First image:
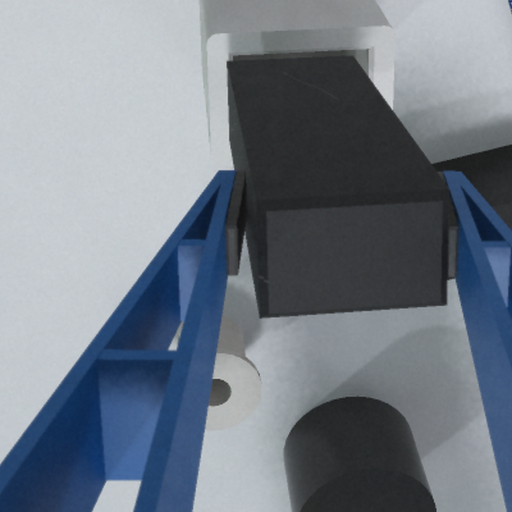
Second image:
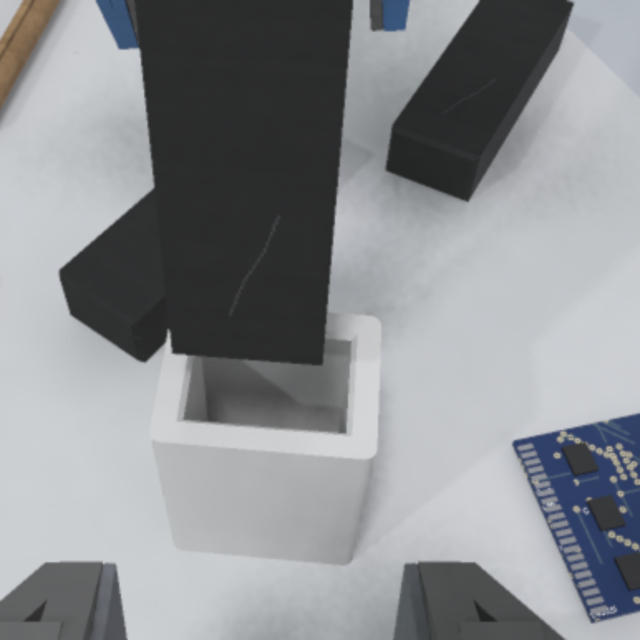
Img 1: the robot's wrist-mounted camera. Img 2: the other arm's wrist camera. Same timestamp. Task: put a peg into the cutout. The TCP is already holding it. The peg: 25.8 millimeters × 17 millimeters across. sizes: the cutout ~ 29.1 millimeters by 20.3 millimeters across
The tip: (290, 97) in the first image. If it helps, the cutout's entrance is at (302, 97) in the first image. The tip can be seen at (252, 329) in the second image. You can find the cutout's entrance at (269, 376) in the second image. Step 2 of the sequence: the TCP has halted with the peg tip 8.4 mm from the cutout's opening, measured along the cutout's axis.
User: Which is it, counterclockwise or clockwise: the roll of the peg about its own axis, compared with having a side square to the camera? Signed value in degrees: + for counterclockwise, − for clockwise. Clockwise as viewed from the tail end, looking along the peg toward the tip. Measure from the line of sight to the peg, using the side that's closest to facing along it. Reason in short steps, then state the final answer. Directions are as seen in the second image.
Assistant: Across its tip, its midline runs from (187, 324) to (318, 334)
Square to the camera, that would run from (186, 329) to (318, 328)
So it's rolled about 6° clockwise
=> -6
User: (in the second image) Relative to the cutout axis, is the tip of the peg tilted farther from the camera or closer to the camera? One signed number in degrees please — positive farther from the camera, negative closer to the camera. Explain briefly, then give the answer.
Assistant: Tip at (252, 329)
50 mm back along its center line: (251, 69)
If it were straight, that would be at (248, 100)
The difference has a component of 34.1 px farther from the camera
At about 5.0 px/mm, that's 34.1 / 5.0 = 6.8 mm
Its tail end leans asin(6.8 / 50) = 8° that way, so its tip points closer to the camera
=> -8
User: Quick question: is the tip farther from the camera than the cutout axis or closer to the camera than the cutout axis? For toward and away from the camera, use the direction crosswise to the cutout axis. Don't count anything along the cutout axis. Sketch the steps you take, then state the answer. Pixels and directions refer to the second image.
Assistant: The second image: tip at (252, 329), cutout at (269, 376)
The first image: tip at (290, 97), cutout at (302, 97)
Let g be the gap along the axis, d the offset away from the second image's camera, and s the offset to the right in the second image
s ≈ -3.1 mm
In the second image it looks 8.3 mm out along the axis: 0.55 g + 0.83 d + 0.01 s = 8.3
In the first image it looks -0.9 mm out along the axis: 0.42 g - 0.89 d + 0.16 s = -0.9
Solving: g = 8.4 mm, d = 4.4 mm
=> Farther
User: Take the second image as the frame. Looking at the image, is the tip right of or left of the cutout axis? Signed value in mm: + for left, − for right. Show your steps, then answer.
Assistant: Tip at (252, 329), cutout at (269, 376)
Gap along the axis ≈ 8.4 mm
Pushed straight in, it lands at (252, 356)
Its miss has a component of 16.7 px left
Scale that way ≈ 5.45 px/mm
Offset = 16.7 / 5.45 = 3.1 mm
=> 3.1
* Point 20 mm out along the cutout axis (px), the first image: (315, 138)
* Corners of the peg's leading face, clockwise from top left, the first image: (232, 65), (346, 60), (346, 128), (234, 133)
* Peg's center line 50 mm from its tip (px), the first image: (324, 181)
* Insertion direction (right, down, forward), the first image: [-0.12, -0.37, 0.92]
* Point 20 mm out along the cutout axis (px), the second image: (270, 308)
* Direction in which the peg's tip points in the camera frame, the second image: [0.00, 0.64, 0.77]
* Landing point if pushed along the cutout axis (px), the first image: (285, 81)
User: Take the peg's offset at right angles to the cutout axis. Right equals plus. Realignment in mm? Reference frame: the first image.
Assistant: 2.3 mm
